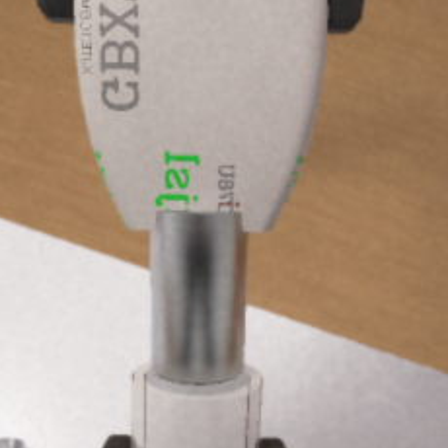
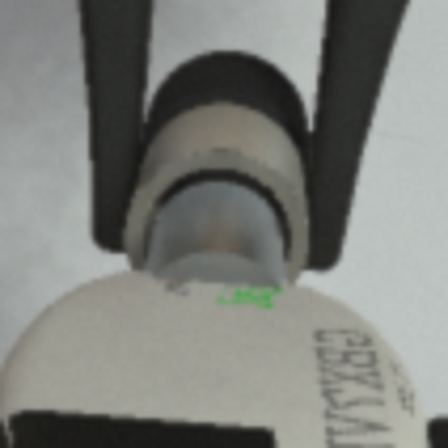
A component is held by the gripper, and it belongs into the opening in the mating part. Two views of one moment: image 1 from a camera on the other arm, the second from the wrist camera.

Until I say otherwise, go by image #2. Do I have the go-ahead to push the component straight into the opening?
Yes. It's lined up and straight, so guide it straight in.
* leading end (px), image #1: (197, 369)
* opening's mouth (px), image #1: (197, 376)
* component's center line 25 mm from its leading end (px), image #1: (199, 212)
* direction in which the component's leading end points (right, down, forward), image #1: [-0.03, 0.97, 0.26]
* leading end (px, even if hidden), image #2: (217, 243)
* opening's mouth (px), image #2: (217, 239)
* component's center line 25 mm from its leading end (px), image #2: (213, 321)
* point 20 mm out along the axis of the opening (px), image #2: (211, 300)
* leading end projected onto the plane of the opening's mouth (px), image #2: (217, 240)
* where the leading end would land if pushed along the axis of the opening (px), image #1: (197, 375)
